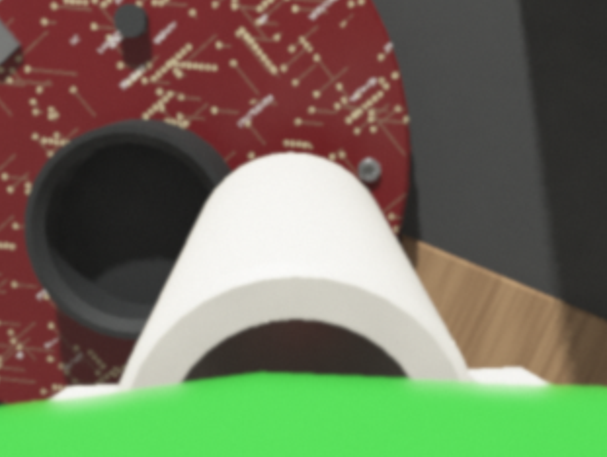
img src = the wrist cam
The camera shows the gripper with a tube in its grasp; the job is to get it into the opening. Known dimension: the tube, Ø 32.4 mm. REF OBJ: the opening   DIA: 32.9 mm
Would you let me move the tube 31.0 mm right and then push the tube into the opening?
No. That move goes the wrong way. Tilt the tube's tail end 5° left, pivoting on its tip. Move the tube 31.0 mm left. Then slide it straight in.

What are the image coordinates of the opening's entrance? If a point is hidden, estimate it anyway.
(129, 235)

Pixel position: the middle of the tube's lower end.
(291, 251)

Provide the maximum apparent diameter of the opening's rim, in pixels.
182 px

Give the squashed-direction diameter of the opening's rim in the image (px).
171 px

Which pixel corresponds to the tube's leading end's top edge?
(291, 153)

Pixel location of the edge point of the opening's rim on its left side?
(42, 233)

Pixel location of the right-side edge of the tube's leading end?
(387, 251)

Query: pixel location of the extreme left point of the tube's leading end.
(195, 251)

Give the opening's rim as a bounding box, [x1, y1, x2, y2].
[42, 143, 218, 322]

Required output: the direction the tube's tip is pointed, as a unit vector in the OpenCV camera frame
[0.00, -0.28, 0.96]

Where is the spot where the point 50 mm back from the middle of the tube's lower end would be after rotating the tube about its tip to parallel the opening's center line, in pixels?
(258, 324)

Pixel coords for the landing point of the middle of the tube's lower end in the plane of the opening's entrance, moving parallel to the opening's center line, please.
(298, 236)

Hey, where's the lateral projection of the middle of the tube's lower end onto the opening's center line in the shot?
(110, 250)
